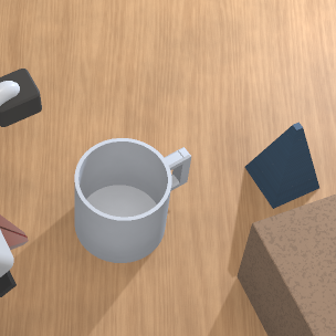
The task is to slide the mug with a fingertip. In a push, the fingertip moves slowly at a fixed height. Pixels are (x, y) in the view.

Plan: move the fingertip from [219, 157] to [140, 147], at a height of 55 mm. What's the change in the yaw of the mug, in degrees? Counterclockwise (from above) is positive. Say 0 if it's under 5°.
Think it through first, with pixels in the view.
In the view, it goes mostly left.
The center of mass is at [126, 202]. Projected to the push's height, it's at [127, 189].
The push's line passes above the center of mass.
Pushing left, above the center of mass, turns it counterclockwise.
Answer: 34
